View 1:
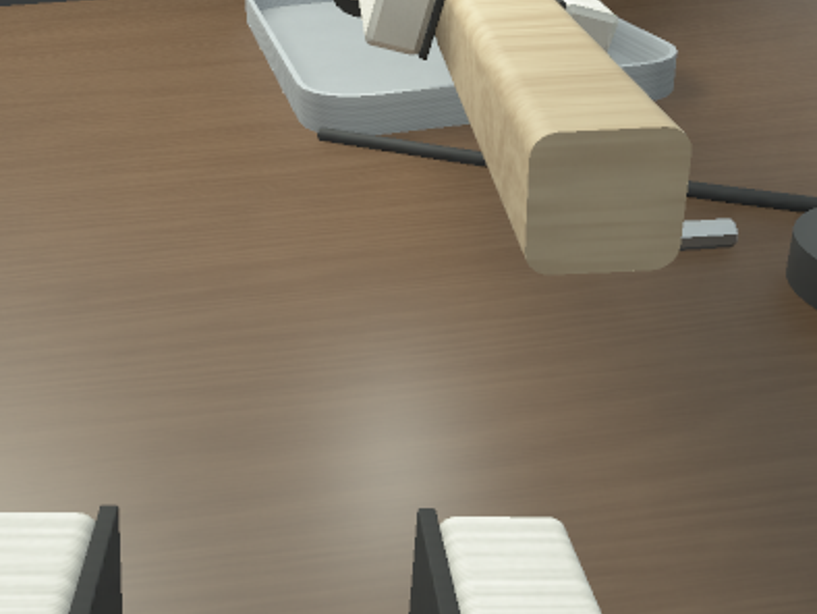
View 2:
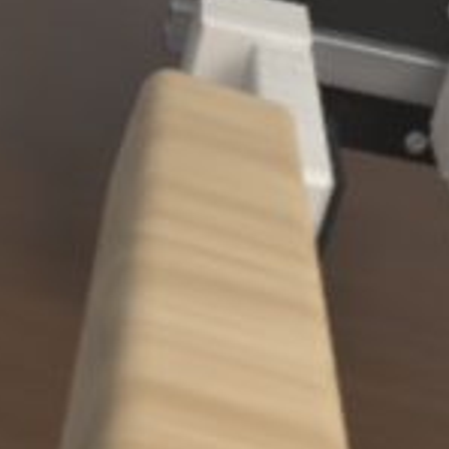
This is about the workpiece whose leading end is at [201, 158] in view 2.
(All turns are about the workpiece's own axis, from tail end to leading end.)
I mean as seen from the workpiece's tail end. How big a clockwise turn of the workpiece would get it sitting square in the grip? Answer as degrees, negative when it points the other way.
-17

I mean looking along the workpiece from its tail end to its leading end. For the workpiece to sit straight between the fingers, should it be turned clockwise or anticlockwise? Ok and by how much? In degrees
17° anticlockwise

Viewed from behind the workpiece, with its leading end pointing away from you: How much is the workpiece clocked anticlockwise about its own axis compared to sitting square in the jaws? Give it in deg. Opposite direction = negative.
-17

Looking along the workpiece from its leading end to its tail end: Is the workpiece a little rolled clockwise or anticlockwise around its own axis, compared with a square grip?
Anticlockwise

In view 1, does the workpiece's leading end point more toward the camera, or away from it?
Toward
